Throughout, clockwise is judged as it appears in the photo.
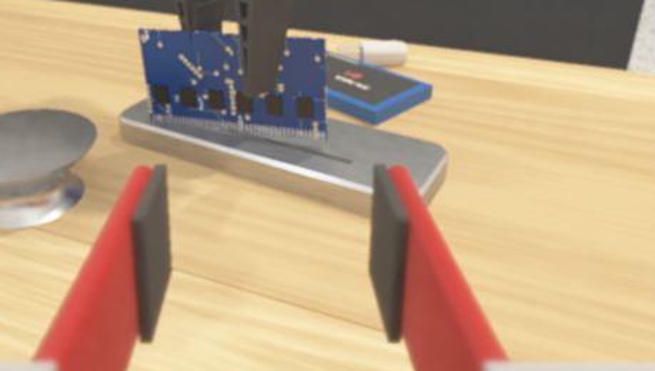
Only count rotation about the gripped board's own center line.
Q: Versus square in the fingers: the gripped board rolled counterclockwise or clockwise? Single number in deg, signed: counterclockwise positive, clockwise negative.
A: 26

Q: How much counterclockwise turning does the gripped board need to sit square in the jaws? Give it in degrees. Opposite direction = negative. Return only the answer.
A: -26
